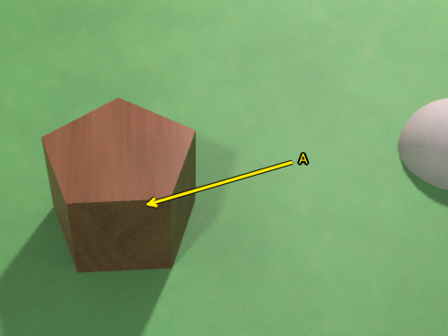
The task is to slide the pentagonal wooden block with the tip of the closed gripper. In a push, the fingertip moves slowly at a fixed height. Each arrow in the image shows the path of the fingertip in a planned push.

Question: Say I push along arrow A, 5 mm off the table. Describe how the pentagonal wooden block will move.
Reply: It slides along with almost no turn.

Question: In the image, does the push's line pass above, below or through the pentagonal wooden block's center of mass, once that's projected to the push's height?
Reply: Through it

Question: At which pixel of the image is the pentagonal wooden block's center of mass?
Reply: [121, 187]
